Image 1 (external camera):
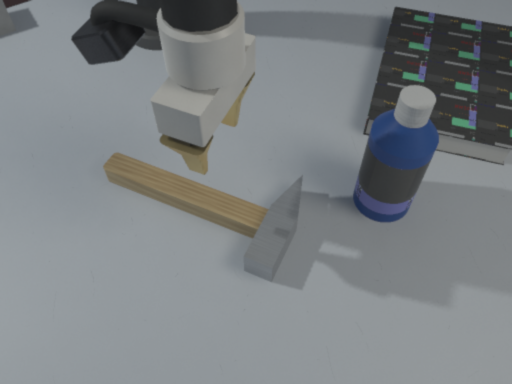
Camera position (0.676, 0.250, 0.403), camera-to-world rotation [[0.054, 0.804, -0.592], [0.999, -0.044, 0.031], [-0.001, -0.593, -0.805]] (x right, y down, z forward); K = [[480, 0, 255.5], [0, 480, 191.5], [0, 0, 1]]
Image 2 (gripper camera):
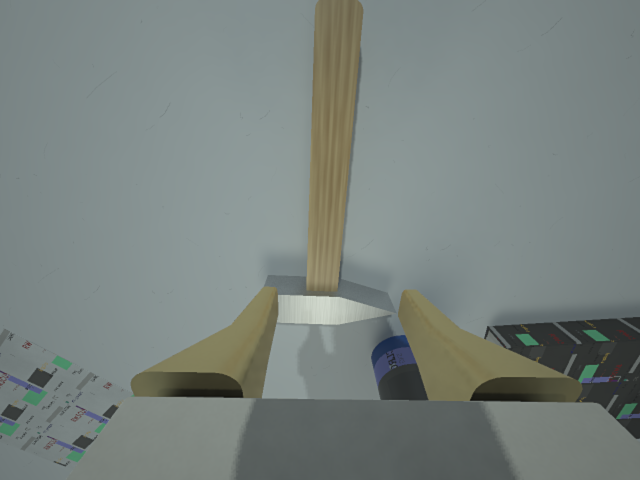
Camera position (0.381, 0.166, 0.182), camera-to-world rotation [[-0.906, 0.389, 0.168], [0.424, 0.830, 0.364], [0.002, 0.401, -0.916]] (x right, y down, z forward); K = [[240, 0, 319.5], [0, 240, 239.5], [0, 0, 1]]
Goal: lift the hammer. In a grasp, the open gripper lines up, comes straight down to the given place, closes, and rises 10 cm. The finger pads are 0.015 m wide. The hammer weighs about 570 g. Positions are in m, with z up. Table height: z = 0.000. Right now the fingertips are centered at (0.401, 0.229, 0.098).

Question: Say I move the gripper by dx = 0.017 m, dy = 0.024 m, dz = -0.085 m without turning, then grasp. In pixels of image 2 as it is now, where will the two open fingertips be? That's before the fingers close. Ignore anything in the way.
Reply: (291, 263) and (356, 265)

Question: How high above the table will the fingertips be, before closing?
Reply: 0.014 m

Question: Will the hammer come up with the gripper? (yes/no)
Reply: yes

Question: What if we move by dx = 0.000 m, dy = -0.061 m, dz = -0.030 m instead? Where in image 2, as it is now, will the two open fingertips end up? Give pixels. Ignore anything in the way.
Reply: (221, 157) and (338, 160)

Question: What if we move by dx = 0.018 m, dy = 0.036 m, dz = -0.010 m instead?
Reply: (284, 350) and (382, 352)

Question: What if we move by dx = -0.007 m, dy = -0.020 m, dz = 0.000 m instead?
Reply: (268, 256) and (401, 258)

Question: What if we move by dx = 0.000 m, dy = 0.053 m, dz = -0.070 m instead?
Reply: (326, 294) and (392, 295)

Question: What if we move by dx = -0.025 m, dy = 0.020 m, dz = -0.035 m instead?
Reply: (342, 272) and (432, 274)

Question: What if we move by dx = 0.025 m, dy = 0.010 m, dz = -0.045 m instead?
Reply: (261, 281) and (344, 283)

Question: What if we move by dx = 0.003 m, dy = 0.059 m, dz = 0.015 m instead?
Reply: (329, 417) and (441, 418)
